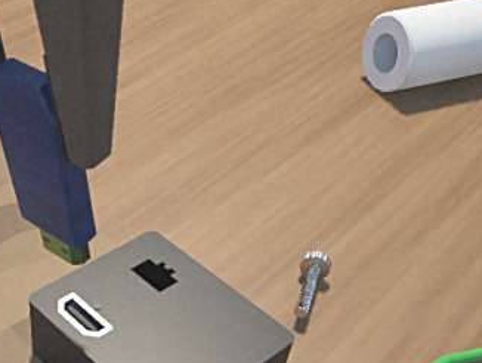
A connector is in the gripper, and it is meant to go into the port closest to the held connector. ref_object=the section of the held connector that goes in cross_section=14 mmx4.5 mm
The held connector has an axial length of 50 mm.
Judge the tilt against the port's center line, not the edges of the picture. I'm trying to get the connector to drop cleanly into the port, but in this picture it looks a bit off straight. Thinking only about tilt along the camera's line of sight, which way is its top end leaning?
Toward the camera

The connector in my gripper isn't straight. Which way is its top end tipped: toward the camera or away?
Toward the camera.

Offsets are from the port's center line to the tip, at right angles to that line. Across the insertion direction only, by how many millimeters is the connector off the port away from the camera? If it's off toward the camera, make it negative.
+3.5 mm

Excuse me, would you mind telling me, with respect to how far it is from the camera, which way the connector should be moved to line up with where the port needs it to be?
Nearer the camera

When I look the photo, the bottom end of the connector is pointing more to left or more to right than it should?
right

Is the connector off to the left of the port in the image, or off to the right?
It's off to the left.

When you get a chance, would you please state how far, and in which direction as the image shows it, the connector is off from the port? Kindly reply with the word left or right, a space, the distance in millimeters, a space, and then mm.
left 4.4 mm

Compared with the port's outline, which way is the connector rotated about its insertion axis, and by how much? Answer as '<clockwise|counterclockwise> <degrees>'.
counterclockwise 8

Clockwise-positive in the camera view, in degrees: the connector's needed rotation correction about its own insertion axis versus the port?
8°
